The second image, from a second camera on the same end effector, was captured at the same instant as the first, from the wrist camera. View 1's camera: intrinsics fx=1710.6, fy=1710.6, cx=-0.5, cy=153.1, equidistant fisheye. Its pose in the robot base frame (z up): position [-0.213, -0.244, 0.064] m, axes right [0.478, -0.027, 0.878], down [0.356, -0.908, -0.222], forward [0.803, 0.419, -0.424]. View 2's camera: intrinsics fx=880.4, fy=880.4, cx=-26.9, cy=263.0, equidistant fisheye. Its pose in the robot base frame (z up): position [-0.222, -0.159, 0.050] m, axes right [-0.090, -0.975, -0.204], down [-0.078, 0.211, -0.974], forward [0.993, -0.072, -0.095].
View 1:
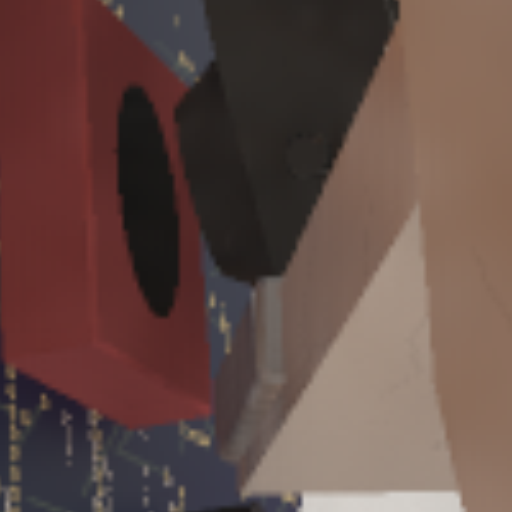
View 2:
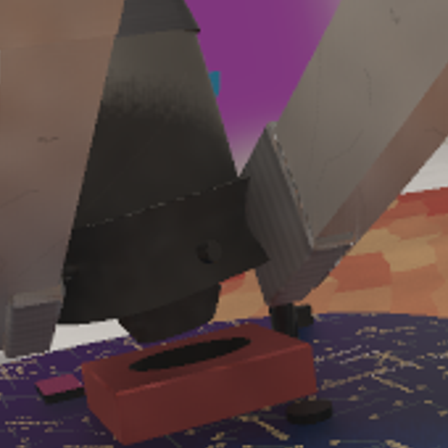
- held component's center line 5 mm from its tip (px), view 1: [266, 171]
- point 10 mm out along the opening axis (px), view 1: [276, 168]
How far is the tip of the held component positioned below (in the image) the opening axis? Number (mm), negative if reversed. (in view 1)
0.2
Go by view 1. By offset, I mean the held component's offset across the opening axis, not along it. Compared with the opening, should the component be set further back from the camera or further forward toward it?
Further forward
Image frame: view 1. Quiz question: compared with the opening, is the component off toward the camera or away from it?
Away from it
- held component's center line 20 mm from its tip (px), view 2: [140, 193]
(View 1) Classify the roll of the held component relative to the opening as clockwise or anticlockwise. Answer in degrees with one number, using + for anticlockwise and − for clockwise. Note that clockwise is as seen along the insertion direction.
24
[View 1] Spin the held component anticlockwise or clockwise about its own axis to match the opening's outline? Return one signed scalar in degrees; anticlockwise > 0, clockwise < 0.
-24
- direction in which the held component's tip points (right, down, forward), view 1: [-0.90, 0.27, 0.35]
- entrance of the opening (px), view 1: [149, 198]
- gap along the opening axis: 3.5 mm
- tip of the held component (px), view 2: [177, 329]
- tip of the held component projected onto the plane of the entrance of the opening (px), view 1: [159, 199]
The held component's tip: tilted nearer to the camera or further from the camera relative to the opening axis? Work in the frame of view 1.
nearer
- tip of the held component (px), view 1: [202, 189]
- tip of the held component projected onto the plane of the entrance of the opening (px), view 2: [181, 352]
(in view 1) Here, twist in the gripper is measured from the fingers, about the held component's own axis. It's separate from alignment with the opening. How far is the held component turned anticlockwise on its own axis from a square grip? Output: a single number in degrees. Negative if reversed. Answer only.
24
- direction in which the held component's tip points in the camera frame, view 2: [0.28, 0.96, 0.05]
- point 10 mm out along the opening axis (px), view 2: [178, 285]
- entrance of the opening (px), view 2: [190, 353]
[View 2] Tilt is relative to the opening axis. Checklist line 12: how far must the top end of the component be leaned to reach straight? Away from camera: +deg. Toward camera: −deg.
-2°
